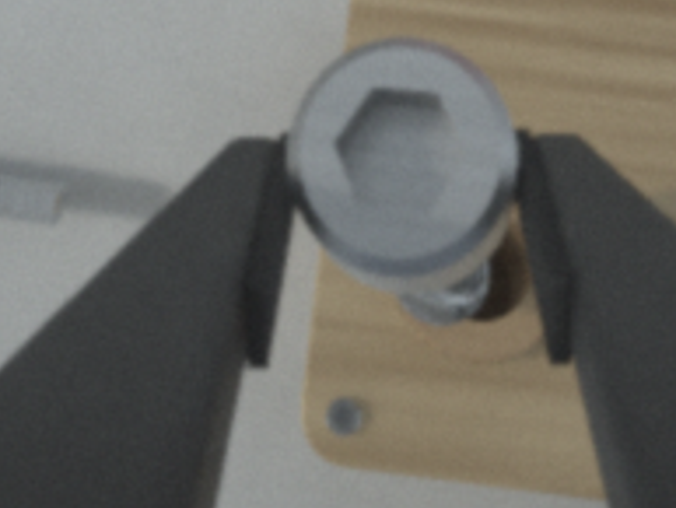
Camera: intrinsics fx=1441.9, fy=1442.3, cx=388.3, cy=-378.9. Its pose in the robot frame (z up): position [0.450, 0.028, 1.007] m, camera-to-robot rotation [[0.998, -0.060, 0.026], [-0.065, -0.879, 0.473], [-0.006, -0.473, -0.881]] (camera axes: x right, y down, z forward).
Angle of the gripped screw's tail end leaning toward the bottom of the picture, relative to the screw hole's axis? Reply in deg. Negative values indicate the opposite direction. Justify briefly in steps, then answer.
Bottom at [441, 273]
50 mm back along its center line: [415, 197]
If it were straight, that would be at [455, 232]
The difference has a component of 35.4 px toward the top of the picture
At about 11.74 px/mm, that's 35.4 / 11.74 = 3.0 mm
Its tail end leans asin(3.0 / 50) = 3° that way, so its bottom points toward the bottom of the picture
Answer: -3
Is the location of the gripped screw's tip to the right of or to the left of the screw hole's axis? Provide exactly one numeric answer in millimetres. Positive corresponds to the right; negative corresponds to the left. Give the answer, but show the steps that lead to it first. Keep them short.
Bottom at [441, 273], screw hole at [480, 263]
Gap along the axis ≈ 8.4 mm
Pushed straight in, it lands at [439, 278]
Its miss has a component of 41.3 px to the left
Scale that way ≈ 7.87 px/mm
Offset = 41.3 / 7.87 = 5.2 mm
Answer: -5.2
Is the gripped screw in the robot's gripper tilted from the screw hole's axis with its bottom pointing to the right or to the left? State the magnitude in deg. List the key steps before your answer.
Bottom at [441, 273]
50 mm back along its center line: [415, 197]
If it were straight, that would be at [455, 232]
The difference has a component of 39.2 px to the left
At about 10.91 px/mm, that's 39.2 / 10.91 = 3.6 mm
Its tail end leans asin(3.6 / 50) = 4° that way, so its bottom points to the right
Answer: 4° right
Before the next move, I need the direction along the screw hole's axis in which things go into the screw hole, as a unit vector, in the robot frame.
[0.00, 0.00, -1.00]
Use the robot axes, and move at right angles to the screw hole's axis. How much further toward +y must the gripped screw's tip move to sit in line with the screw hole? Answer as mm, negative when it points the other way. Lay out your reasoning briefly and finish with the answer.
Move to the right ≈ 5.2 mm, along [1.00, -0.06, 0.00]
Move toward the bottom of the picture ≈ -1.7 mm, along [-0.06, -1.00, 0.00]
y: 5.2 × -0.06 + -1.7 × -1.0 = 1.4 mm
Answer: 1.4
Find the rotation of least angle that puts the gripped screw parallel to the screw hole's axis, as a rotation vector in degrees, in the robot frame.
[4, 4, 0]
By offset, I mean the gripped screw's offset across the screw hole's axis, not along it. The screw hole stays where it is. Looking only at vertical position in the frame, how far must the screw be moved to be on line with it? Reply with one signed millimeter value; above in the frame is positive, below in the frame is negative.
+1.7 mm
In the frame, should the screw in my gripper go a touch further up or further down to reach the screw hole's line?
up
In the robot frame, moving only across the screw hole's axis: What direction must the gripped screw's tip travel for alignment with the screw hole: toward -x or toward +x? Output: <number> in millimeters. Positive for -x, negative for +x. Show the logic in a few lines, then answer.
Move to the right ≈ 5.2 mm, along [1.00, -0.06, 0.00]
Move toward the bottom of the picture ≈ -1.7 mm, along [-0.06, -1.00, 0.00]
x: 5.2 × 1.0 + -1.7 × -0.06 = 5.3 mm
Answer: -5.3
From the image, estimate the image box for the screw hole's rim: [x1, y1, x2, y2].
[427, 207, 533, 322]
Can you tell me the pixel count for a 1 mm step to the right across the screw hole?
7.9
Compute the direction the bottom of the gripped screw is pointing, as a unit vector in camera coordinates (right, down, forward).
[0.08, 0.52, 0.85]
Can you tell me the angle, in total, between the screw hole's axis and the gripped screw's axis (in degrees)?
5
